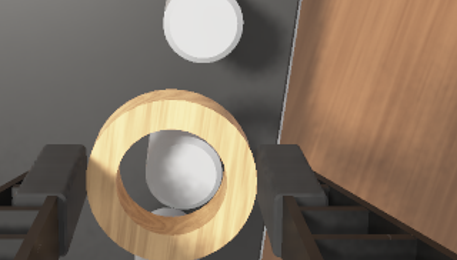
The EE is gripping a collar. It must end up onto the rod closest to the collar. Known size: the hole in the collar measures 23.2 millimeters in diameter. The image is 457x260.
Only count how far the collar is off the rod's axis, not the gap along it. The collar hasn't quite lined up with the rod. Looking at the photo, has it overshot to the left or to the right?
It has overshot to the left.

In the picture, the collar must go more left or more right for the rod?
More right

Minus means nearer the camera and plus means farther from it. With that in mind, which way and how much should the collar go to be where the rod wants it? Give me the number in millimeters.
+9 mm

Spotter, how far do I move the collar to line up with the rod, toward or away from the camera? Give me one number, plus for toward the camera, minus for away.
-9 mm

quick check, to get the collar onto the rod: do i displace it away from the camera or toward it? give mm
away from the camera, 9 mm
